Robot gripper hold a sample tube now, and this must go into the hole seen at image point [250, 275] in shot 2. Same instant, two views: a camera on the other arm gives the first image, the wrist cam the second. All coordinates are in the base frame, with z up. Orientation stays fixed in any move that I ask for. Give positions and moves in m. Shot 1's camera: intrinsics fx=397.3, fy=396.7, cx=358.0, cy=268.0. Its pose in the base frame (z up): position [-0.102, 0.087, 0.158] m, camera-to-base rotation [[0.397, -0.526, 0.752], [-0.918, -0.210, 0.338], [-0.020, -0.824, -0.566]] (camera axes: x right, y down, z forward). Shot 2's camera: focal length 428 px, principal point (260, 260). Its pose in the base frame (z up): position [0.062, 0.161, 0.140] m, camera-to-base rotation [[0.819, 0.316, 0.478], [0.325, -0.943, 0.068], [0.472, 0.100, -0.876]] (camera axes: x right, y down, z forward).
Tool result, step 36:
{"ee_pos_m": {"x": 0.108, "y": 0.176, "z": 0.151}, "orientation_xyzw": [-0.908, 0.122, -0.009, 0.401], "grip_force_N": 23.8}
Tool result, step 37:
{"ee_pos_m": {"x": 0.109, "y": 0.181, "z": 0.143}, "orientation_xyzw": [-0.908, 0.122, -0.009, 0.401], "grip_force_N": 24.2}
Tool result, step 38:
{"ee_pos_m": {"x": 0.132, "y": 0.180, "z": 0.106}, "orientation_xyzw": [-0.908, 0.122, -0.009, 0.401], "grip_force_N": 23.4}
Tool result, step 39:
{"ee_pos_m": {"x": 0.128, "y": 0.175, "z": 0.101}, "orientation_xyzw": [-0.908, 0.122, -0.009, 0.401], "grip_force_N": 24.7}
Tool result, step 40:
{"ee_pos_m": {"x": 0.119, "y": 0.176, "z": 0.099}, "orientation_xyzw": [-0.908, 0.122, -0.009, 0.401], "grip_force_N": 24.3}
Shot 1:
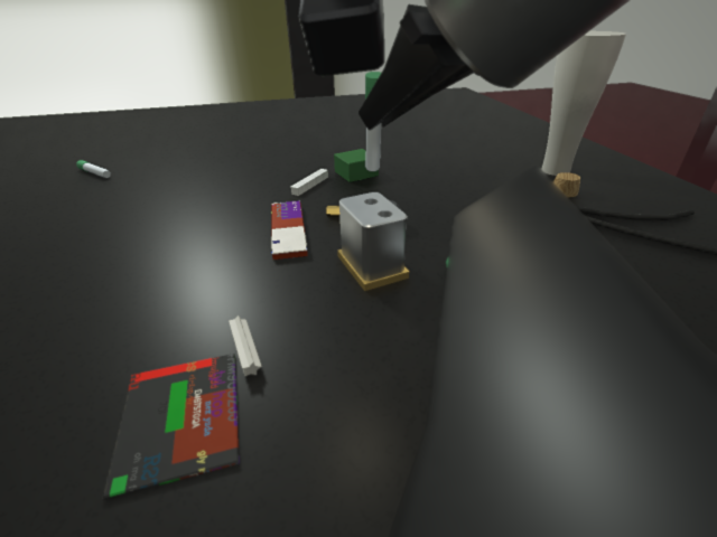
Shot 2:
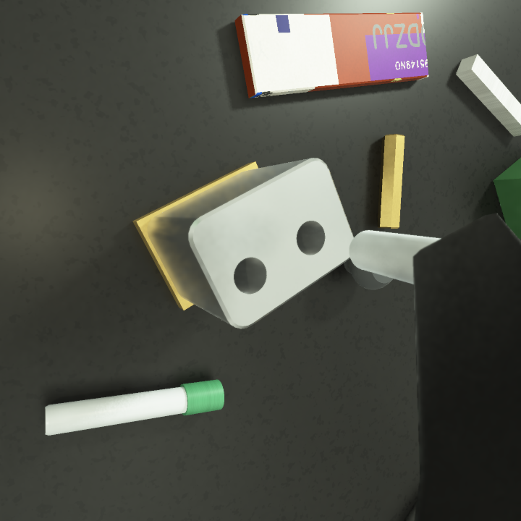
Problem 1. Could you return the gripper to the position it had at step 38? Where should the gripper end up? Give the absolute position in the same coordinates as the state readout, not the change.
{"x": 0.132, "y": 0.180, "z": 0.106}
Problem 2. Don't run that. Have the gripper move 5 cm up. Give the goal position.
{"x": 0.119, "y": 0.176, "z": 0.149}
